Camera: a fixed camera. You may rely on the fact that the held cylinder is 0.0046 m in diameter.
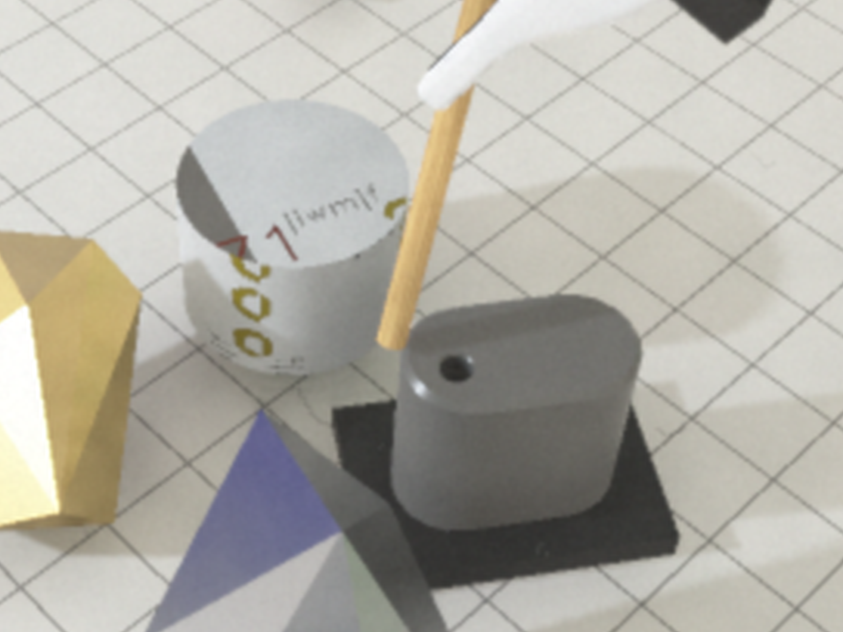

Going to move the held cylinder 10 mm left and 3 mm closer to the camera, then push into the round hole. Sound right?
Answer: Not yet. That move goes the wrong way. Tilt the held cylinder's tail end 8° left and 21° closer to the camera, pivoting on its bottom. Move the held cylinder 10 mm right and 3 mm closer to the camera. Then push it straight in.
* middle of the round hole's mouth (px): (456,367)
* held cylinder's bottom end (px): (391,341)
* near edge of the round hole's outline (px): (455,381)
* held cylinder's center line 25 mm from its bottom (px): (427,201)
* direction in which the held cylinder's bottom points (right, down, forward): [-0.20, 0.85, 0.49]
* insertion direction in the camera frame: [-0.02, 0.65, 0.76]
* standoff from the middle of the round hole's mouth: 2 mm
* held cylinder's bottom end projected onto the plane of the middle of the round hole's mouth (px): (391,347)
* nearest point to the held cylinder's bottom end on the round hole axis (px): (457,361)
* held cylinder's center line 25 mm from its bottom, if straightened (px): (399,233)
